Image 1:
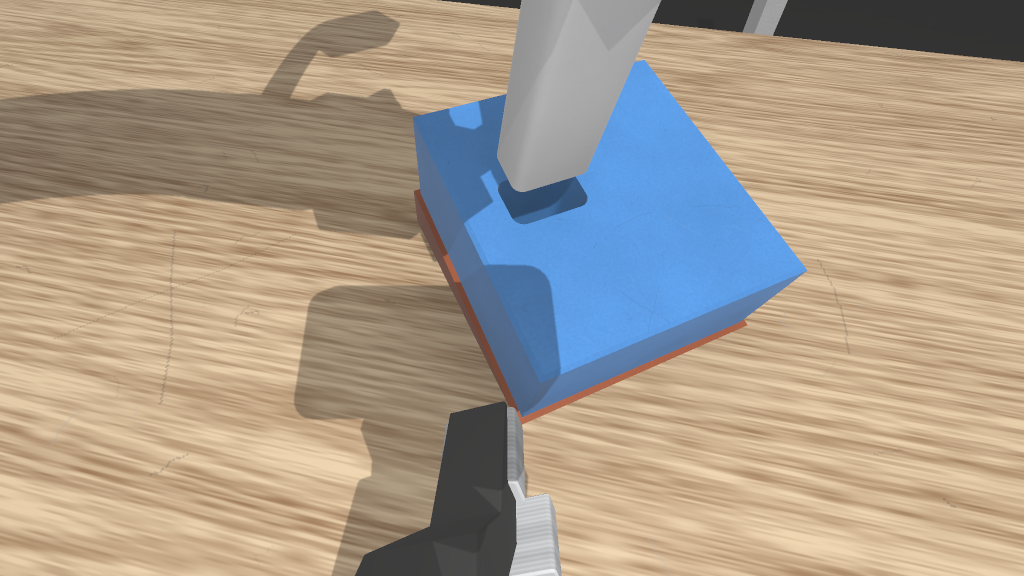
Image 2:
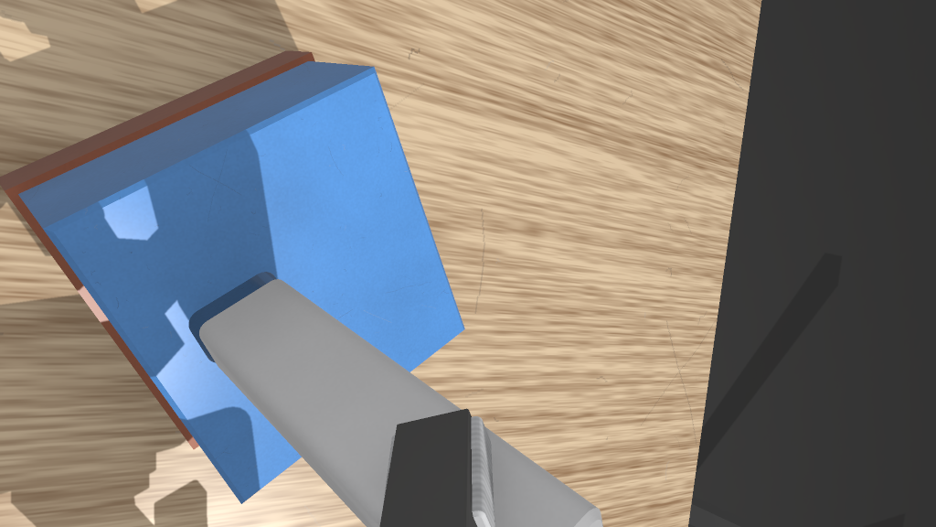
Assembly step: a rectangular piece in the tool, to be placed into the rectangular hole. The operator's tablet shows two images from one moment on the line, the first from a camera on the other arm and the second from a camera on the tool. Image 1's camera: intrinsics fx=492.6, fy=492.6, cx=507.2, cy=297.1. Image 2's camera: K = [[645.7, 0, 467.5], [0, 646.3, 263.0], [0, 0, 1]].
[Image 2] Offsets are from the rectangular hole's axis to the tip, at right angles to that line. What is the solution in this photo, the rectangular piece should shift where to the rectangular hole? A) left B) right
B

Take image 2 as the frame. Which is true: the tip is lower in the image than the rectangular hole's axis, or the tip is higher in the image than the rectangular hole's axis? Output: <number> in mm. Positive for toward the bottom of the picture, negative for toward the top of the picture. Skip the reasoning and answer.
-3

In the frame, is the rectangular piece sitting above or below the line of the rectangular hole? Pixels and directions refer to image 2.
Above

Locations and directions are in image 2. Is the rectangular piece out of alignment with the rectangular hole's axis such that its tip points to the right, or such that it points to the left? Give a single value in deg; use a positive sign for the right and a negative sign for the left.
-2

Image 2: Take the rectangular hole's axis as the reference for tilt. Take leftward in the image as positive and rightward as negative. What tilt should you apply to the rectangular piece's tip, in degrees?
-2°

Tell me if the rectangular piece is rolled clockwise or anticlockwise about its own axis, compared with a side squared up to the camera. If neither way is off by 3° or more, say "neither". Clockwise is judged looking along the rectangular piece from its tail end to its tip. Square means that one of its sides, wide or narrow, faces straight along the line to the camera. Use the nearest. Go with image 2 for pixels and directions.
clockwise
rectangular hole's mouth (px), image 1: (542, 193)
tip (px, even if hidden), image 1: (541, 163)
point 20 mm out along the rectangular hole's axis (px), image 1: (554, 145)
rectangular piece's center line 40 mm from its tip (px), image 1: (578, 40)
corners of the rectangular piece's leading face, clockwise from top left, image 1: (498, 155), (564, 136), (585, 172), (517, 192)
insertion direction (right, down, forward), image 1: [-0.09, 0.44, 0.89]
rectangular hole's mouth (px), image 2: (242, 317)
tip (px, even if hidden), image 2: (250, 322)
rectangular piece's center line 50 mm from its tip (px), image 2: (361, 421)
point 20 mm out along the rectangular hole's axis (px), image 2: (275, 344)
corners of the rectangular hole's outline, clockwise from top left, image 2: (183, 319), (269, 266), (295, 314), (214, 368)
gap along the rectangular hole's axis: 10 mm
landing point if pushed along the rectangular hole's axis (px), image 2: (235, 309)
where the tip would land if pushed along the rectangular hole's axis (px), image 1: (536, 186)

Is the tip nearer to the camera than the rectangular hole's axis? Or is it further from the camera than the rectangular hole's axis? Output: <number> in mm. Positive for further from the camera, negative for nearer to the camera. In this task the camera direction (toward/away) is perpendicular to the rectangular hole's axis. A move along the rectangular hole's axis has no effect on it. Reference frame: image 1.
2

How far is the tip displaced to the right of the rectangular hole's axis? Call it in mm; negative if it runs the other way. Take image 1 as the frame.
-2
